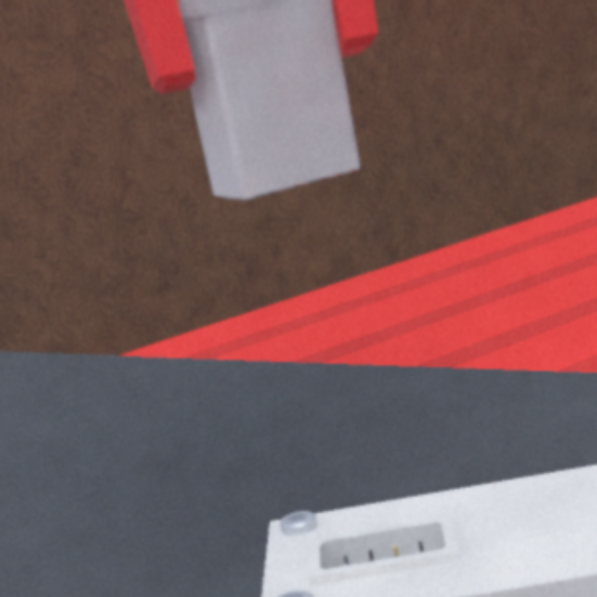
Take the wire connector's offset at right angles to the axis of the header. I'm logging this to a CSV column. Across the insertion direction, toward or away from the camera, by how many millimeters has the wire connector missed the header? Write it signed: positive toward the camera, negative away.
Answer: -5.1

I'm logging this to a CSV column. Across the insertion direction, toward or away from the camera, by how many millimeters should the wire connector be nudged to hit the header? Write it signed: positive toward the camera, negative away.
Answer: 5.1

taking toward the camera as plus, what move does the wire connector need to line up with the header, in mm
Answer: +5.1 mm

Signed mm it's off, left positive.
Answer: 3.6 mm
